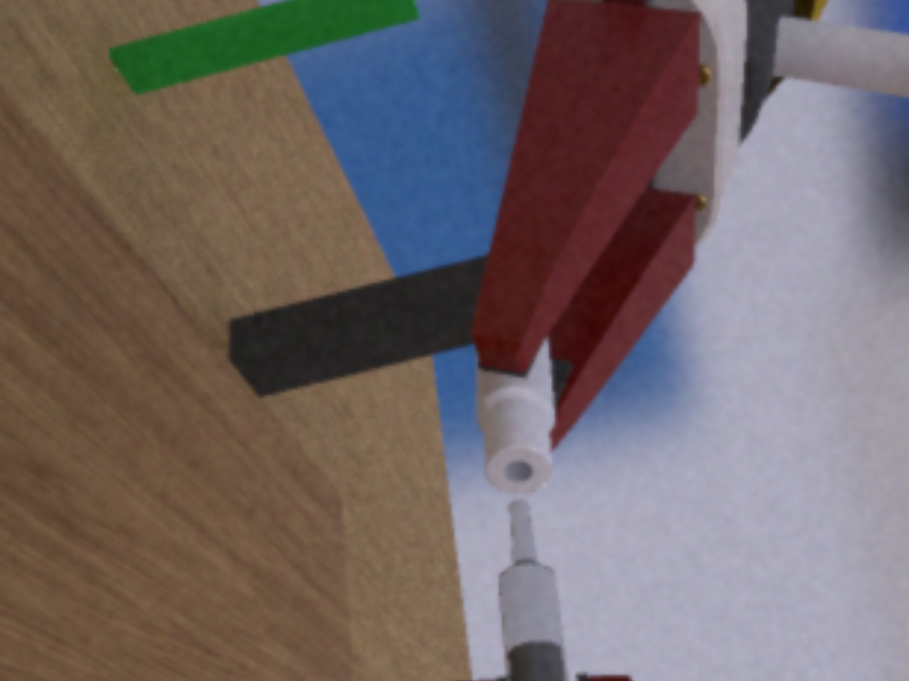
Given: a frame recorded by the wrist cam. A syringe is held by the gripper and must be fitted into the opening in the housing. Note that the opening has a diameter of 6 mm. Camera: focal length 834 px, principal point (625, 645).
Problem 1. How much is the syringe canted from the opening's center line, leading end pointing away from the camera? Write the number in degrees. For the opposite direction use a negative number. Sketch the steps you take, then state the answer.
If it were straight, the syringe would be seen about 46° from end-on
It's seen about 54° from end-on
Its rear end leans 54 - 46 = 8° away from the camera, so its leading end points toward the camera
Final answer: -8
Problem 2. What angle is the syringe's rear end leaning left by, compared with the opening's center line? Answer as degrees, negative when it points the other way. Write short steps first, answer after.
Leading end at (519, 504)
30 mm back along its center line: (533, 642)
If it were straight, that would be at (525, 631)
The difference has a component of 7.7 px right
At about 5.71 px/mm, that's 7.7 / 5.71 = 1.3 mm
Its rear end leans asin(1.3 / 30) = 2° that way, so its leading end points left
Final answer: -2
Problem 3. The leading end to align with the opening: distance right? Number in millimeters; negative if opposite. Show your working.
Leading end at (519, 504), opening at (518, 471)
Gap along the axis ≈ 12.1 mm
Pushed straight in, it lands at (516, 460)
Its miss has a component of 1.6 px left
Scale that way ≈ 4.95 px/mm
Offset = 1.6 / 4.95 = 0.3 mm
Final answer: +0.3
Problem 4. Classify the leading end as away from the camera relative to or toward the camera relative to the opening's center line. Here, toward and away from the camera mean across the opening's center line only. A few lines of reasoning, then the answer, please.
Leading end at (519, 504), opening at (518, 471)
Gap along the axis ≈ 12.1 mm
Pushed straight in, it lands at (516, 460)
Its miss has a component of 10.9 px toward the camera
Scale that way ≈ 3.63 px/mm
Offset = 10.9 / 3.63 = 3.0 mm
Final answer: toward
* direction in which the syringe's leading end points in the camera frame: [-0.14, -0.89, 0.43]
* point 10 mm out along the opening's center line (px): (520, 507)
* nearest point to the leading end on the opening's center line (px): (521, 515)
